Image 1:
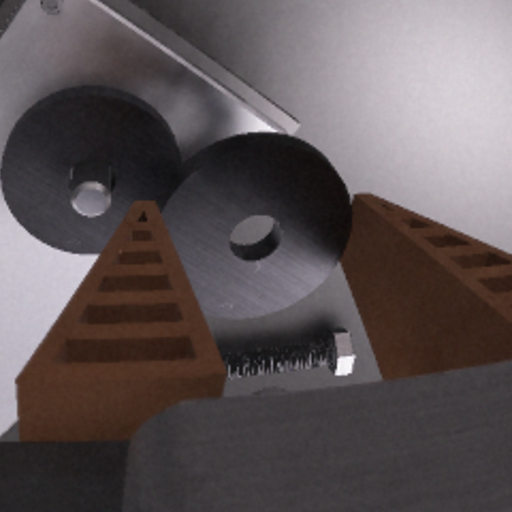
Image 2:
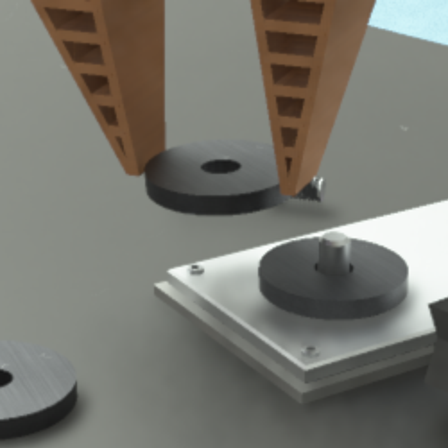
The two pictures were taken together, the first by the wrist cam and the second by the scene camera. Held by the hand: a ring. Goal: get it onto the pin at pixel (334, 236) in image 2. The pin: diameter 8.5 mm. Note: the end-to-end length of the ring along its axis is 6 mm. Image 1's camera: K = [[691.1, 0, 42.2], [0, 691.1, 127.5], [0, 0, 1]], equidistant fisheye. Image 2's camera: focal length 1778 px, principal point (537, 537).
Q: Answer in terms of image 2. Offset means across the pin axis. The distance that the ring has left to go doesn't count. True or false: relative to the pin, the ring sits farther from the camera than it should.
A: True
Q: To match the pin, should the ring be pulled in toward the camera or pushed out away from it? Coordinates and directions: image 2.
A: Pulled in
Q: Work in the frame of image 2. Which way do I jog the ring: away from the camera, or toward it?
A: toward
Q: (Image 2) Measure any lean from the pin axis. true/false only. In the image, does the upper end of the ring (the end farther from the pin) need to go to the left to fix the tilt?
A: false
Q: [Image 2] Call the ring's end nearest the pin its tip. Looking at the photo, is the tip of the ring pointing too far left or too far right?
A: It's pointing too far right.
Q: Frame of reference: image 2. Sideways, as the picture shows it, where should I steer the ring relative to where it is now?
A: Further right
